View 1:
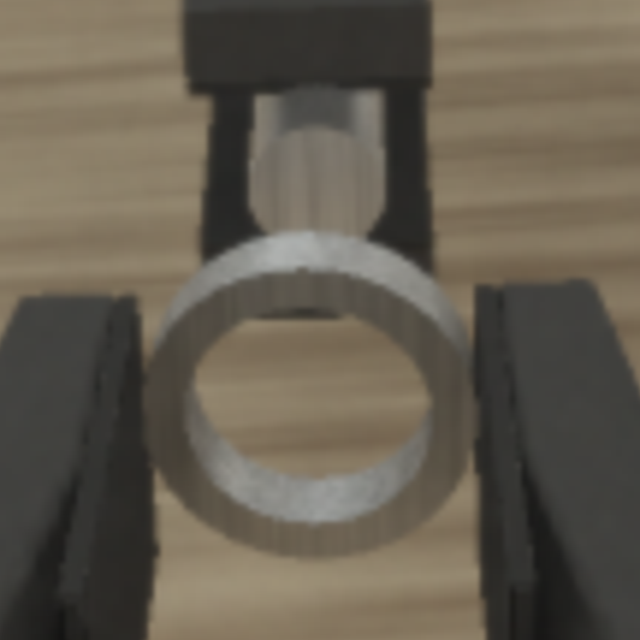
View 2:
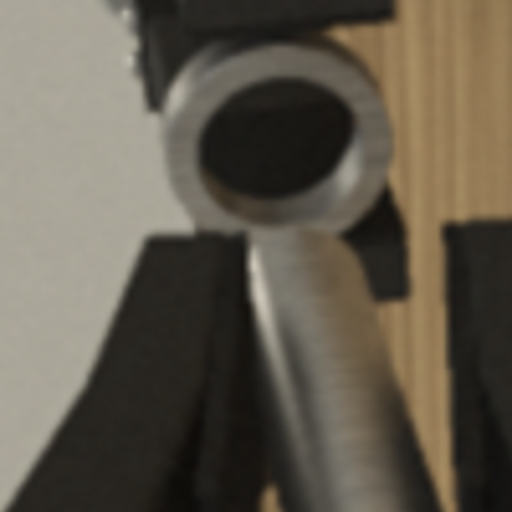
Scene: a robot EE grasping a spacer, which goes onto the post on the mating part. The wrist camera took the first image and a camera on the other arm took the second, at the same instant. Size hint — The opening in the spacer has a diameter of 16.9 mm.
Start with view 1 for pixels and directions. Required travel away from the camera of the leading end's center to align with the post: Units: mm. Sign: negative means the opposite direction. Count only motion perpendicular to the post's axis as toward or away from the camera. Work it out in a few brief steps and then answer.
View 1: leading end at (313, 376), post at (316, 190)
View 2: leading end at (281, 153), post at (299, 286)
Let g be the gap along the axis, d the offset away from view 1's camera, and s the offset to the right in view 1
s ≈ 0.2 mm
In view 1 it looks 13.1 mm out along the axis: 0.41 g + 0.91 d = 13.1
In view 2 it looks 13.2 mm out along the axis: 0.49 g - 0.09 d - 0.87 s = 13.2
Solving: g = 27.6 mm, d = 1.9 mm
So: -1.9
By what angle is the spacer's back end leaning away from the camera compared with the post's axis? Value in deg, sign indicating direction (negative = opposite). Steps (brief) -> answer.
Leading end at (313, 376)
10 mm back along its center line: (304, 451)
If it were straight, that would be at (312, 450)
The difference has a component of 1.4 px away from the camera
At about 13.01 px/mm, that's 1.4 / 13.01 = 0.1 mm
Its back end leans asin(0.1 / 10) = 1° that way, so its leading end points towards the camera
So: 1
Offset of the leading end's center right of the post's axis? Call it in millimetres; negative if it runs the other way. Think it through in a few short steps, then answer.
Leading end at (313, 376), post at (316, 190)
Gap along the axis ≈ 27.7 mm
Pushed straight on, it lands at (318, 211)
Its miss has a component of 2.2 px right
Scale that way ≈ 12.22 px/mm
Offset = 2.2 / 12.22 = 0.2 mm
So: 0.2
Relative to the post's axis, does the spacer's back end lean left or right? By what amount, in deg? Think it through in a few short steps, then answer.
Leading end at (313, 376)
10 mm back along its center line: (304, 451)
If it were straight, that would be at (312, 450)
The difference has a component of 7.8 px left
At about 15.06 px/mm, that's 7.8 / 15.06 = 0.5 mm
Its back end leans asin(0.5 / 10) = 3° that way, so its leading end points right
So: left, 3°
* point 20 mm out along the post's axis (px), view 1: (313, 303)
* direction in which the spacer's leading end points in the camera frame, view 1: [0.05, -0.40, 0.91]
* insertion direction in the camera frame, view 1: [0.00, -0.40, 0.92]
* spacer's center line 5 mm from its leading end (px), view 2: (275, 130)
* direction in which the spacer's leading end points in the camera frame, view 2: [0.15, 0.43, -0.89]
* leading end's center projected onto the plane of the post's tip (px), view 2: (319, 285)
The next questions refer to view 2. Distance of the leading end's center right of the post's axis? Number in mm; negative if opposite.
1.8
